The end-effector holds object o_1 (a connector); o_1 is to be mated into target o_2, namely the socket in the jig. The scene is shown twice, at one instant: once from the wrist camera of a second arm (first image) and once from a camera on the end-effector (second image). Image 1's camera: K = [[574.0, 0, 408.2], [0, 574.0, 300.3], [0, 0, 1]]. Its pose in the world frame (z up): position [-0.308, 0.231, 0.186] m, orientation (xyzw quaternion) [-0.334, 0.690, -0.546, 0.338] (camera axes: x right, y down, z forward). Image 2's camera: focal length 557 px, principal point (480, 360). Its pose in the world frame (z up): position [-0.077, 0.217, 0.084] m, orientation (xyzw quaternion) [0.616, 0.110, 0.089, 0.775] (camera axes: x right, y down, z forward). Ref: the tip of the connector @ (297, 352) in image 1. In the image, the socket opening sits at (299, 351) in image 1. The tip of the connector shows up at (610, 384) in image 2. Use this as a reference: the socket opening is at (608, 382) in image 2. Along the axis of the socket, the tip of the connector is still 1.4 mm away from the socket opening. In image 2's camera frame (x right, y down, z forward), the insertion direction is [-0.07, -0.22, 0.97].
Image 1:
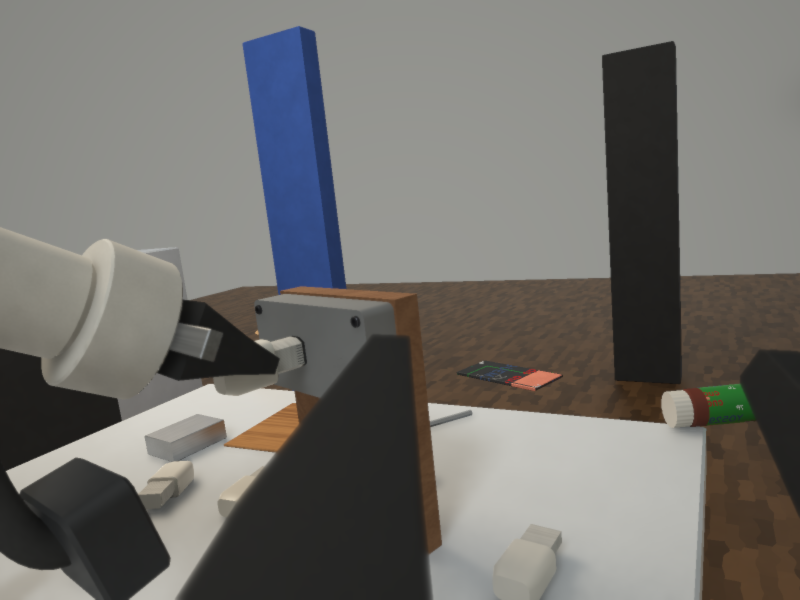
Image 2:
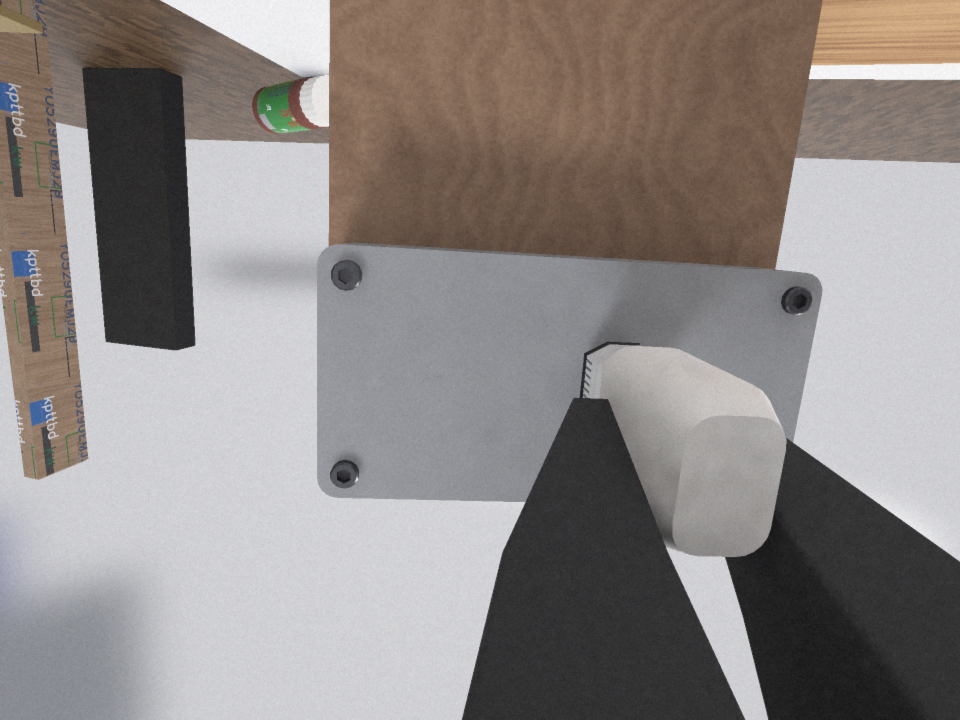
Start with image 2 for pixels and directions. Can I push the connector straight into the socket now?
Yes. It's lined up and straight, so slide it straight in.
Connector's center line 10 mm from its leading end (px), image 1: (281, 357)
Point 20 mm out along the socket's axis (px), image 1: (267, 361)
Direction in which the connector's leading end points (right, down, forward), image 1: [0.70, -0.20, 0.68]
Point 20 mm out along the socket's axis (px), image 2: (644, 414)
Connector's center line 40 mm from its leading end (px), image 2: (705, 467)
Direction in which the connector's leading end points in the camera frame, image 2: [-0.08, -0.22, 0.97]
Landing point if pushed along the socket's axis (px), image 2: (608, 382)
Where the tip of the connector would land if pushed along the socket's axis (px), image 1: (299, 351)
